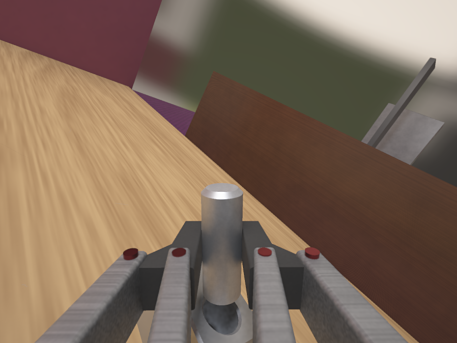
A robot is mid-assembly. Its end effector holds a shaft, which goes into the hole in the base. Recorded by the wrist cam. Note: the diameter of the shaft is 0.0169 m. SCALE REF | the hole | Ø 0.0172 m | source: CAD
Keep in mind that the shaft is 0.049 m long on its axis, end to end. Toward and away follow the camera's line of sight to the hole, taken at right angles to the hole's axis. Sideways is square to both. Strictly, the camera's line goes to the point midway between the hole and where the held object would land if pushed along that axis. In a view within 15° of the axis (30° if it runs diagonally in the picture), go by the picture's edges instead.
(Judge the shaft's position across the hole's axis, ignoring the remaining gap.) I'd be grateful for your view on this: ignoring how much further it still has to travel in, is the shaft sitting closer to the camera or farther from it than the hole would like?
farther
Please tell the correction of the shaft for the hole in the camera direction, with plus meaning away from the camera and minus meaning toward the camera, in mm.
-2.8 mm
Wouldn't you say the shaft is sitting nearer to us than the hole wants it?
No
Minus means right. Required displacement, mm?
-4.2 mm
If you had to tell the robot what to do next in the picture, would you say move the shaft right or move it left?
I'd say move it right.
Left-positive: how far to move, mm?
-4.2 mm
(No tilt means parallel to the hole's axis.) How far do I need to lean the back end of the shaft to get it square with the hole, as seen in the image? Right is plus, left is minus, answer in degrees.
27°
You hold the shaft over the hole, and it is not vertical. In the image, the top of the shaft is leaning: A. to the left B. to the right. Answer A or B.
A
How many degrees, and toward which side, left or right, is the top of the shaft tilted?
27 degrees, left
